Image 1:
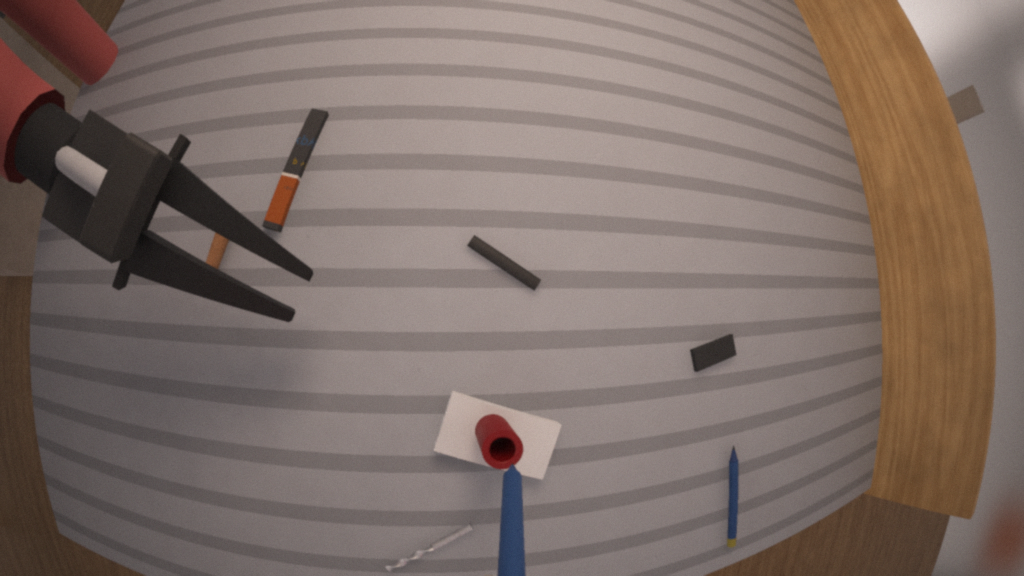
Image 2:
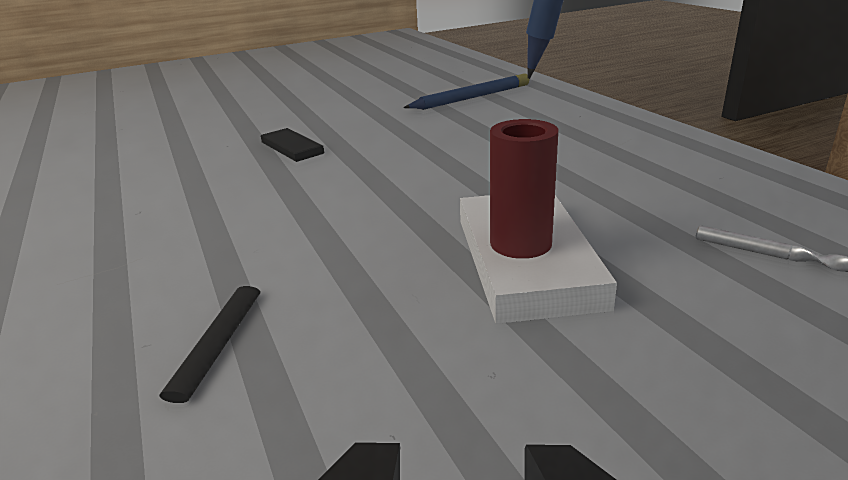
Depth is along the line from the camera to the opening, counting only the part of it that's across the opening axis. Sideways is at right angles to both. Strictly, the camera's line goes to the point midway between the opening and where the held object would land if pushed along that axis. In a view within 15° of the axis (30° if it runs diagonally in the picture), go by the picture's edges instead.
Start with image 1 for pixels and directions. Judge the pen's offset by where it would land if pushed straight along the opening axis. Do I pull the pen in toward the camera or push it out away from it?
Pull it in toward the camera, 4.0 mm.
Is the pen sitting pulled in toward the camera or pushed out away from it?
Pushed out away from the camera, 4.0 mm.
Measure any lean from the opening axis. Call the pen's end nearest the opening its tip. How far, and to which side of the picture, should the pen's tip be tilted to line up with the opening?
13° to the left
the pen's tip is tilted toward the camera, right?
yes
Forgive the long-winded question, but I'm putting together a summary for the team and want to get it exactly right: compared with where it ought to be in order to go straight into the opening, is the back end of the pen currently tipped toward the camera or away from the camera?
Away
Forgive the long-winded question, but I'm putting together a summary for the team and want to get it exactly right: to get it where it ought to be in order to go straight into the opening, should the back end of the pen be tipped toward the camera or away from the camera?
Toward
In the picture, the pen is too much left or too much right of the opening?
Too much right
